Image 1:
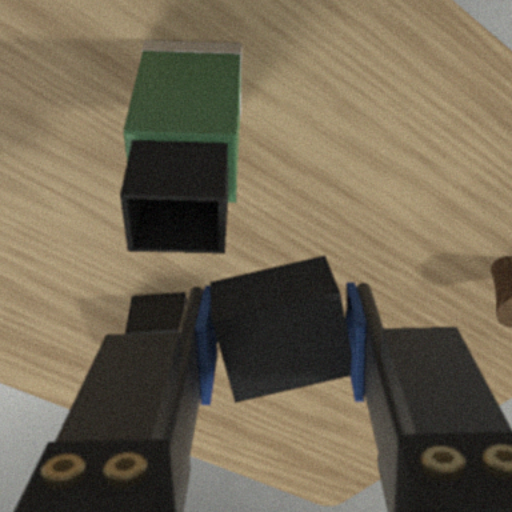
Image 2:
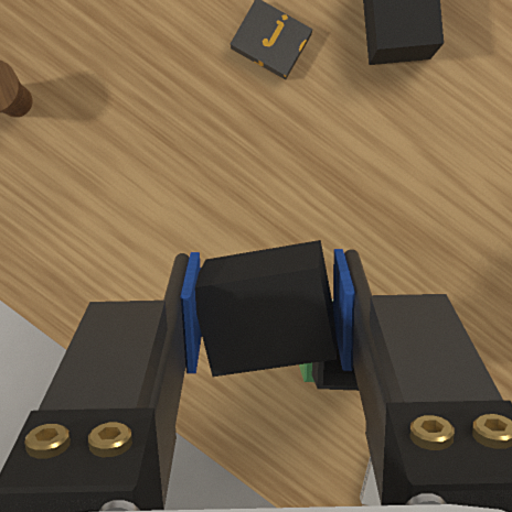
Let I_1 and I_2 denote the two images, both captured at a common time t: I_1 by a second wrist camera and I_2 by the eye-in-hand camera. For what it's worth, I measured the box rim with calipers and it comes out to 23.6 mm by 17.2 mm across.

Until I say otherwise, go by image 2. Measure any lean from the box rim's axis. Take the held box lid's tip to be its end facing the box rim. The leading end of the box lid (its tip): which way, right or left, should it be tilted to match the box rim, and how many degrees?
Left, 5°

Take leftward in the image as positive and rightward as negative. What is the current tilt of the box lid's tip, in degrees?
-5°

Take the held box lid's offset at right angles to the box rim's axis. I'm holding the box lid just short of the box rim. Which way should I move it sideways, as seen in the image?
Right.

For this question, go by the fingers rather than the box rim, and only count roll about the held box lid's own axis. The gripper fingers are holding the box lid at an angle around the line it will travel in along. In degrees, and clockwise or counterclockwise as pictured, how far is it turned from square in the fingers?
10 degrees, counterclockwise

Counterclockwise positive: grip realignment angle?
-10°

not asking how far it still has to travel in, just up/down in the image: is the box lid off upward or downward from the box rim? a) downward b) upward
b

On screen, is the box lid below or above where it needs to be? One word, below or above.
above

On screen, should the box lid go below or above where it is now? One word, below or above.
below

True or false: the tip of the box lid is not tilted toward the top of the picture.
False

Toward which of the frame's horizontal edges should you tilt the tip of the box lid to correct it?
Toward the bottom edge

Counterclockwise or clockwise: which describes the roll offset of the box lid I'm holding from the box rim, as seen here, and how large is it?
Counterclockwise, 13°.
